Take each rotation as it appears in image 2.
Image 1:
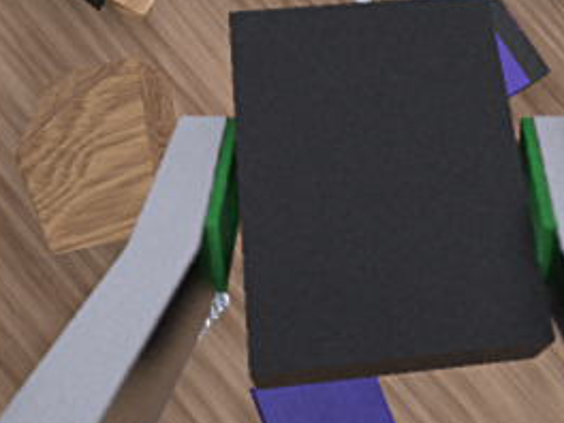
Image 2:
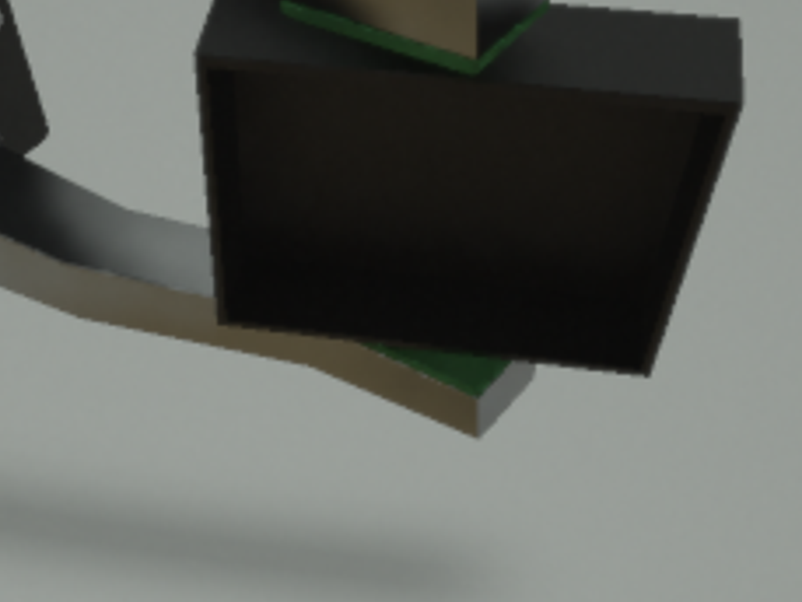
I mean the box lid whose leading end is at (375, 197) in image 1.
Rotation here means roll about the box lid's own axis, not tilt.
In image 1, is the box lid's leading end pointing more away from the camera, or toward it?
Away
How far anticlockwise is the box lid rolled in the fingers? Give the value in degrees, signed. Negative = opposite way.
-6.8
